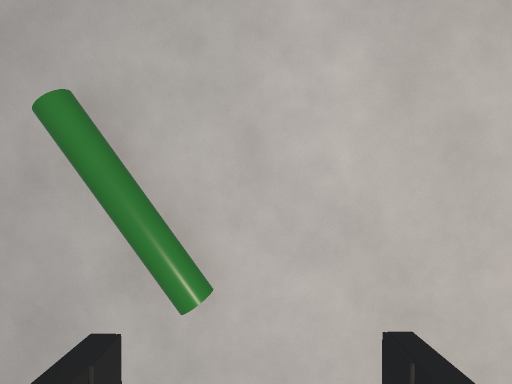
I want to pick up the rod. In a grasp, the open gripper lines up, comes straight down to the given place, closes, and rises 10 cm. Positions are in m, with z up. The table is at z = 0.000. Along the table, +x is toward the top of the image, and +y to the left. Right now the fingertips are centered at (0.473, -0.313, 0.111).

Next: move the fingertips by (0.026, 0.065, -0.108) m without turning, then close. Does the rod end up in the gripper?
Yes

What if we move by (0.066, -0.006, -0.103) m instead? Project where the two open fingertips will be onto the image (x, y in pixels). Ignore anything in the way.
(192, 173) and (329, 173)
